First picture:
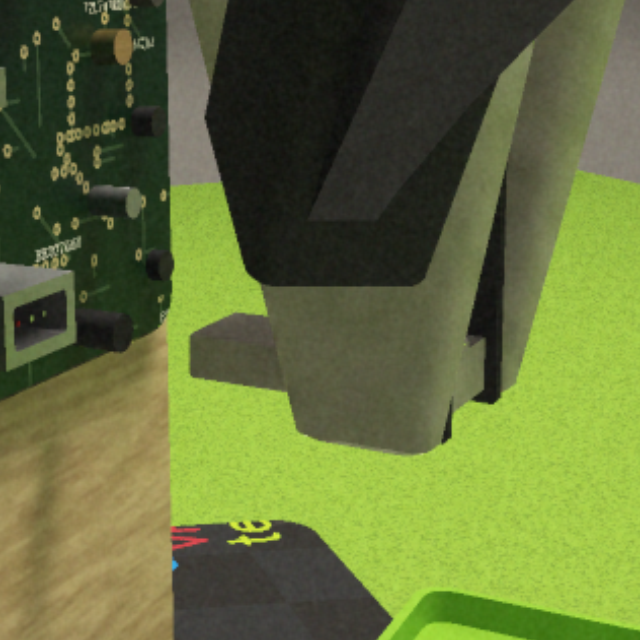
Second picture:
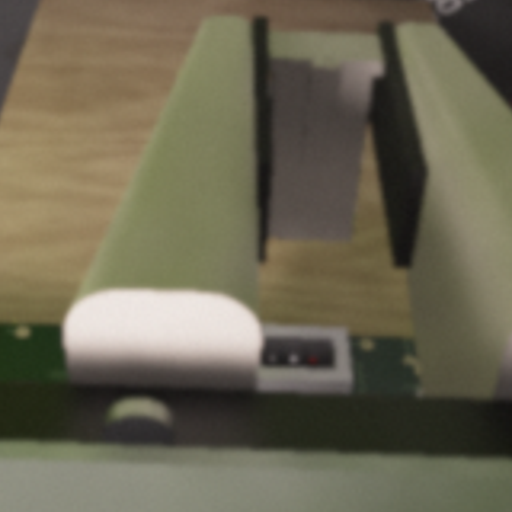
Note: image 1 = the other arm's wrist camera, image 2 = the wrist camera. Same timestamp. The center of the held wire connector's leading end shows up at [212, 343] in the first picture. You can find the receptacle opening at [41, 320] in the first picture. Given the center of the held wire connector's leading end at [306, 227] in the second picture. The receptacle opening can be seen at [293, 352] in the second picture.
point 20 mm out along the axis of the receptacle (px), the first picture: [176, 338]
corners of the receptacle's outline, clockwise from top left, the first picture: [13, 308], [66, 288], [67, 331], [14, 352]
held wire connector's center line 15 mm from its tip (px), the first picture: [333, 360]
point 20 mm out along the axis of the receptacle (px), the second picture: [303, 253]
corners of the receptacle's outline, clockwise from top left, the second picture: [252, 335], [334, 338], [337, 369], [252, 366]
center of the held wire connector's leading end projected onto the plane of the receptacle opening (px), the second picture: [293, 352]
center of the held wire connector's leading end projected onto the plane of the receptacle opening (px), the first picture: [41, 320]
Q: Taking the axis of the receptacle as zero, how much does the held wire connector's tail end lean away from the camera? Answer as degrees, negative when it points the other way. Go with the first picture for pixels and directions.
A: 0
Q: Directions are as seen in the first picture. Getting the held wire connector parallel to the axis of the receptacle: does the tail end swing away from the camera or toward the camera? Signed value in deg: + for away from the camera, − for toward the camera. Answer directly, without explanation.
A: 0
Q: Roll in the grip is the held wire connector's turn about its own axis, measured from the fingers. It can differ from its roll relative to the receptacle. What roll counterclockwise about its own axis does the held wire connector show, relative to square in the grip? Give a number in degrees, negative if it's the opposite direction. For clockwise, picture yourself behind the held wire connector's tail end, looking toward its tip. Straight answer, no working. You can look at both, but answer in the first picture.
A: 0
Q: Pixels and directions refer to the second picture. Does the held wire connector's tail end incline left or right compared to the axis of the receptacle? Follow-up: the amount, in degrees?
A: 0°
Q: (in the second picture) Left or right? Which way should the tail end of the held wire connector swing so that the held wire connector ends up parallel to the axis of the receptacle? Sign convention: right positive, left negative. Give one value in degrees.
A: 0
